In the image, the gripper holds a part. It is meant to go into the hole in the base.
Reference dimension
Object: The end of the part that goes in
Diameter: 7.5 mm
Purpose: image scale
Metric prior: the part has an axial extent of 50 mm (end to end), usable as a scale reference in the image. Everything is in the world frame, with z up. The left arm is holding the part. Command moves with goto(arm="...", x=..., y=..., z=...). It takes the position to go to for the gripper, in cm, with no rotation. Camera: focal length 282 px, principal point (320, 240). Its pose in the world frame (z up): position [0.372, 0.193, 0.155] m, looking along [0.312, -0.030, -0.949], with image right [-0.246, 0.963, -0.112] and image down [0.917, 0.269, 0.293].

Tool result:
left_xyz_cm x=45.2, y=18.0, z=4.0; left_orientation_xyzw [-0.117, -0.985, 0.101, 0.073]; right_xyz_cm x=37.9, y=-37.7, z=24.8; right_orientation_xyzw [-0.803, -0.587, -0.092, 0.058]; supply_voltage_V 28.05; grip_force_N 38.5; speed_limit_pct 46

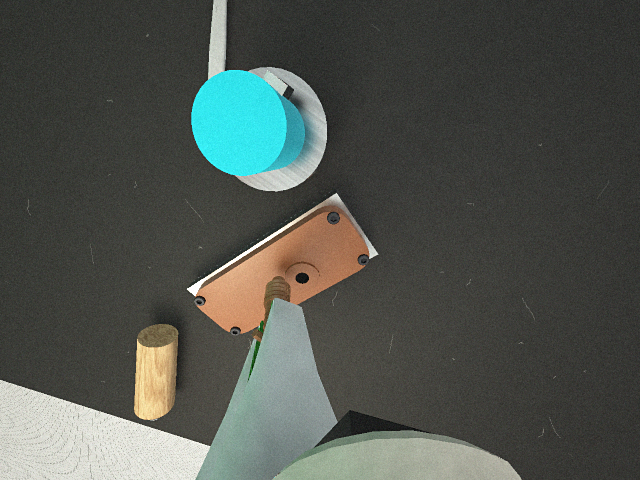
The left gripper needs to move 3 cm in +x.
goto(arm="left", x=48.2, y=18.0, z=4.0)
